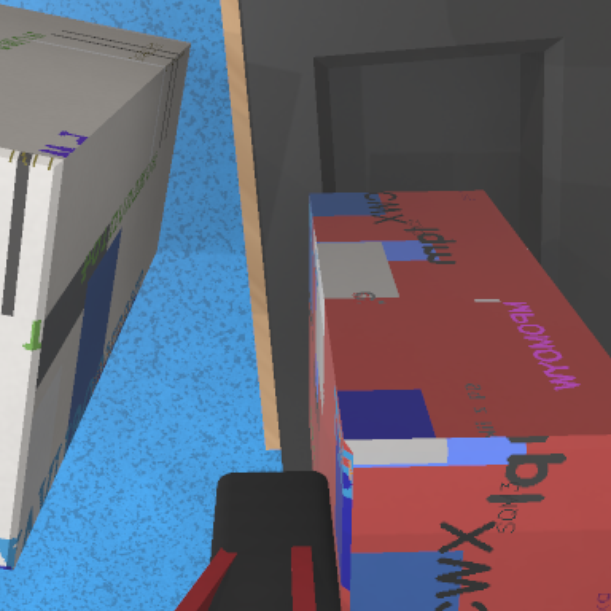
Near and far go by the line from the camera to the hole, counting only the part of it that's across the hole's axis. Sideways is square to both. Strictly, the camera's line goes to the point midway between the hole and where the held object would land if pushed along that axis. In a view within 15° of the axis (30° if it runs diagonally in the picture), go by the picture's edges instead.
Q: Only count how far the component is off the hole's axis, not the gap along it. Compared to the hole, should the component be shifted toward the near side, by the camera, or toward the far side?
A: Toward the near side, 9.0 mm.
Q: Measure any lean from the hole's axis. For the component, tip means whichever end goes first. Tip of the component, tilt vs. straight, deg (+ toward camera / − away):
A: 3°
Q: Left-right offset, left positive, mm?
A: 11.9 mm
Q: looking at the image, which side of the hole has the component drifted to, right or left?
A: left
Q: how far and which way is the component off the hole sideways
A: 11.9 mm left
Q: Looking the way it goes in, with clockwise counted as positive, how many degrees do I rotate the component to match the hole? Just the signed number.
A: -4
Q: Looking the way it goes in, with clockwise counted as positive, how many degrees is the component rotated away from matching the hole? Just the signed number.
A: +4
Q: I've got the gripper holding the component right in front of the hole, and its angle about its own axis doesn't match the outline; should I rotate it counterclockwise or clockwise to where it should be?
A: Rotate it 4° counterclockwise.
